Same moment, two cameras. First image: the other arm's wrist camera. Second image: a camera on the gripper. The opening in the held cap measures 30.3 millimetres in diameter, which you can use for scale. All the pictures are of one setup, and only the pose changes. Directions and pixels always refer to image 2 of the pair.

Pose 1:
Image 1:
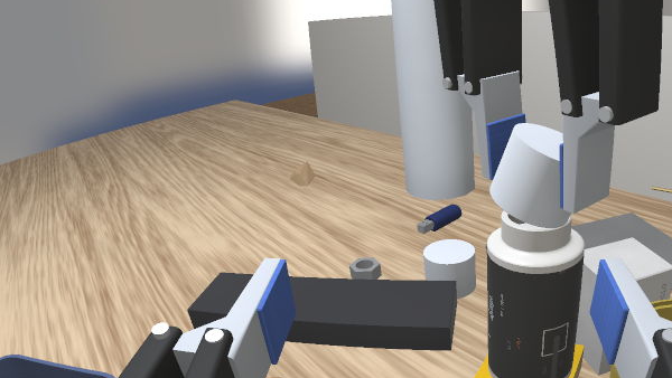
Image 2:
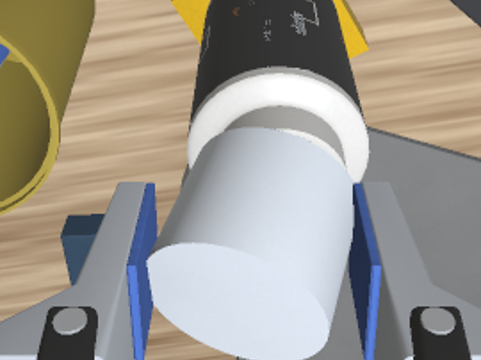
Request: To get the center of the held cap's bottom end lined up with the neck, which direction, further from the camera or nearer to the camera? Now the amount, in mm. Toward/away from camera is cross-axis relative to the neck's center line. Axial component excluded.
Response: 5.4 mm further
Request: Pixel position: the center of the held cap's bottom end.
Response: (276, 188)
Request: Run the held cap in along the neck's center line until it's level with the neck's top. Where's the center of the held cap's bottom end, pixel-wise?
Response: (275, 168)
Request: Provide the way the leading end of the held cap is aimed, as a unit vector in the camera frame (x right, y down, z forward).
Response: [0.30, -0.61, 0.73]
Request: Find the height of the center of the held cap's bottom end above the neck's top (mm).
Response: 6.8

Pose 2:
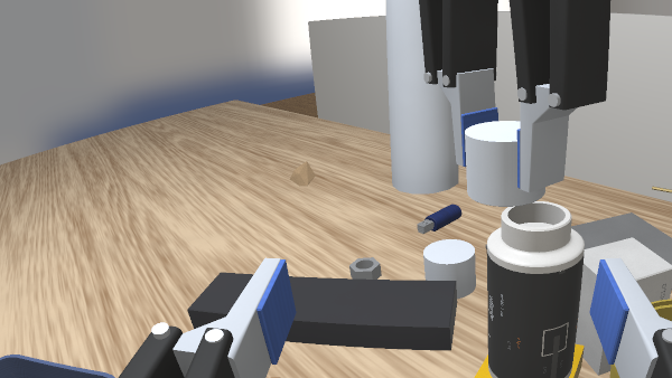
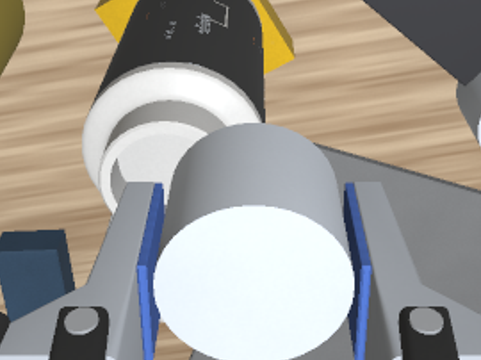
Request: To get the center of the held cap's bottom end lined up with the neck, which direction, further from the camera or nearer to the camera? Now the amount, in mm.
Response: 2.6 mm further
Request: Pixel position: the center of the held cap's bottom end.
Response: (253, 195)
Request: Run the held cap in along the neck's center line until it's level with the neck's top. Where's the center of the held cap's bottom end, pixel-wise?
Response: (253, 181)
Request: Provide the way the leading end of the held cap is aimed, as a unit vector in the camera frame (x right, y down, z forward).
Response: [0.00, -0.40, 0.92]
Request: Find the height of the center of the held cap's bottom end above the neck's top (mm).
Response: 5.0

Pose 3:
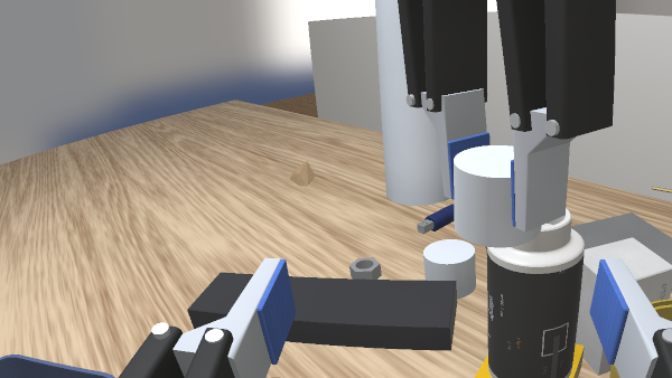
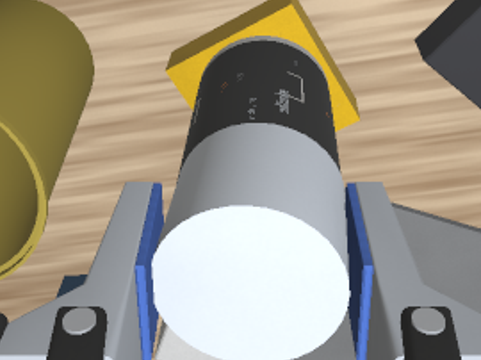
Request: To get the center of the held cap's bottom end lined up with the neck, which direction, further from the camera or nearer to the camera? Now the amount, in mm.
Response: 20.2 mm further
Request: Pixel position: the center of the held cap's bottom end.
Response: (260, 195)
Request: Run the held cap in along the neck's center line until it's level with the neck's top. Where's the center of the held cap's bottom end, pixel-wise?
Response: (261, 192)
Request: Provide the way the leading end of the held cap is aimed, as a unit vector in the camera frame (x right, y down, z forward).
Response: [0.09, -0.40, 0.91]
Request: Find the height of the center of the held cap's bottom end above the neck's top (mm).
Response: 1.0

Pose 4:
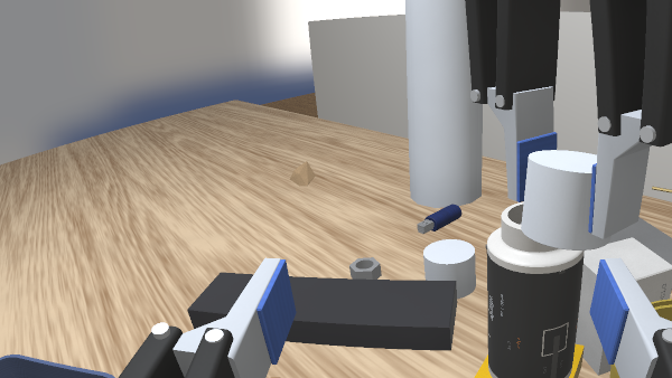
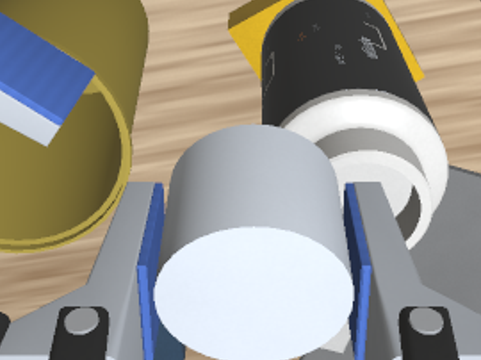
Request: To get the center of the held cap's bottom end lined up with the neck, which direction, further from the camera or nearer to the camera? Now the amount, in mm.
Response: 9.8 mm further
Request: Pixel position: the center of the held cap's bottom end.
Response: (253, 191)
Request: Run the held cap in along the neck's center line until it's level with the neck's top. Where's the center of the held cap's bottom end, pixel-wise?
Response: (253, 183)
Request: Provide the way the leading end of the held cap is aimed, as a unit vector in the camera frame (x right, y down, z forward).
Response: [0.00, -0.51, 0.86]
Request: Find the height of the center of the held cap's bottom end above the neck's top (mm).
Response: 2.6

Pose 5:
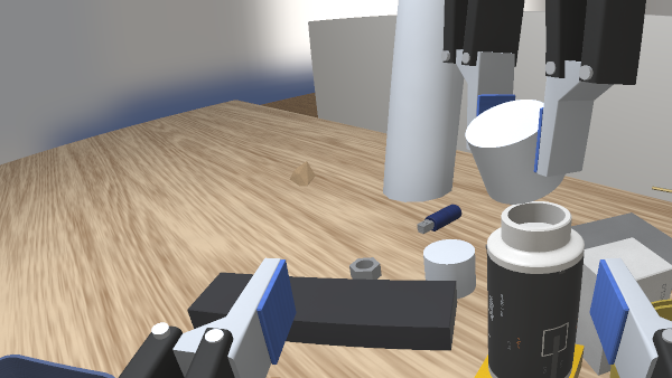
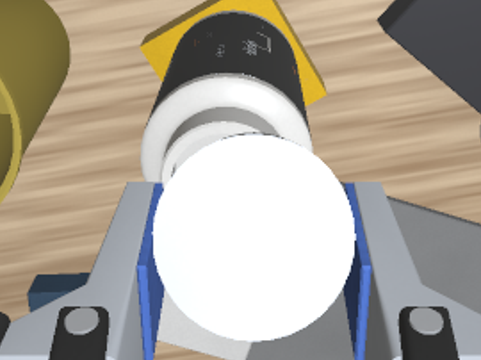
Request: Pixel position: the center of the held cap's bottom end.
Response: (254, 215)
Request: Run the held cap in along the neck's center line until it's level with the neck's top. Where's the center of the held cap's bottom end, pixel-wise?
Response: (254, 184)
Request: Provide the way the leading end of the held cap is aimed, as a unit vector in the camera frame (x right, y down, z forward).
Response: [0.00, 0.10, 0.99]
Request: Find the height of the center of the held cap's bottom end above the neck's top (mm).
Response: 14.3

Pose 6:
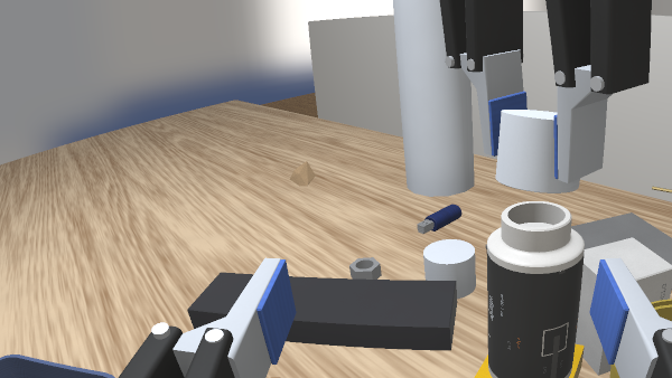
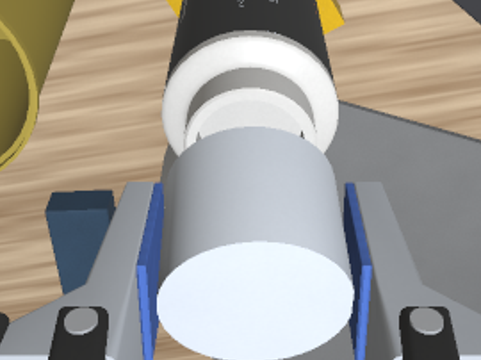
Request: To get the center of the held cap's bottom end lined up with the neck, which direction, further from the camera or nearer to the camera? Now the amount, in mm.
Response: 0.1 mm nearer
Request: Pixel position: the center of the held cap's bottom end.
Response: (250, 188)
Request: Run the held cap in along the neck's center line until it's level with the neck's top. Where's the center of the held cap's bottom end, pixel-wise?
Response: (250, 148)
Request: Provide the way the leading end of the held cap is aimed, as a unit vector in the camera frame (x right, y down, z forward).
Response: [-0.03, -0.59, 0.81]
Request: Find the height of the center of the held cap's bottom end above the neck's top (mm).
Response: 14.1
